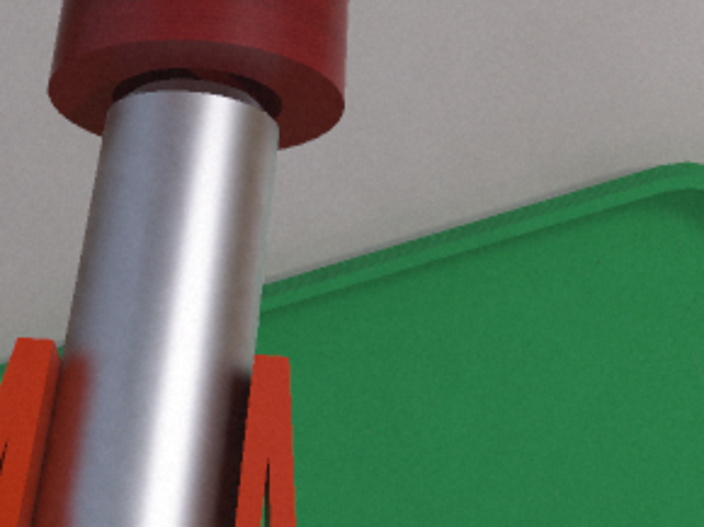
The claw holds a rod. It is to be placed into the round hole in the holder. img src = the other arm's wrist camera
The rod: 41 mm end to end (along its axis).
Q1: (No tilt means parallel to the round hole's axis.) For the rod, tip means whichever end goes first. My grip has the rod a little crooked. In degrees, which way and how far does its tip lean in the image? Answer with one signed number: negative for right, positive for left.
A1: -2°
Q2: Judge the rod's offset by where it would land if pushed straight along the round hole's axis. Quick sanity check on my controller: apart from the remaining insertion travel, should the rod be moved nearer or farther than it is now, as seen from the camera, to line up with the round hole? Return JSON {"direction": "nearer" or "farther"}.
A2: {"direction": "farther"}
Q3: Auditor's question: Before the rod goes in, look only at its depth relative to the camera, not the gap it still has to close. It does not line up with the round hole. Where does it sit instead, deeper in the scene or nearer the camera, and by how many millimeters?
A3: Nearer the camera, 3 mm
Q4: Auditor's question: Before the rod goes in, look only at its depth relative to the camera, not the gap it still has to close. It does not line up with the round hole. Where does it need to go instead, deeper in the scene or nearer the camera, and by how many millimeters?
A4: Deeper in the scene, 3 mm
